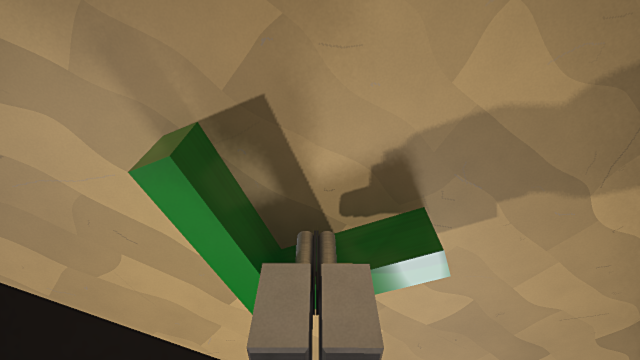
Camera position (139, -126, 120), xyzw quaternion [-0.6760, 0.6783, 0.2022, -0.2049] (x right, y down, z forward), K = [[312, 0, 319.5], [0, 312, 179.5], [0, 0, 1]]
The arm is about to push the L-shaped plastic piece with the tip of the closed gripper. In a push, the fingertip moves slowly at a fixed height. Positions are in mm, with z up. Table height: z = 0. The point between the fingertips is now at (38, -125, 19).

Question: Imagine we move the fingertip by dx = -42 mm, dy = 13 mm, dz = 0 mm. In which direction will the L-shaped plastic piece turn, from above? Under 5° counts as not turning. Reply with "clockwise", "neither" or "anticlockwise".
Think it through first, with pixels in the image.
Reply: The push goes from (316, 242) to (291, 301).
In the image, it goes mostly down.
The center of mass is at (290, 245). Projected to the push's height, it's at (289, 252).
The push's line passes right of the center of mass.
Pushing down, right of the center of mass, turns it clockwise.
Answer: clockwise
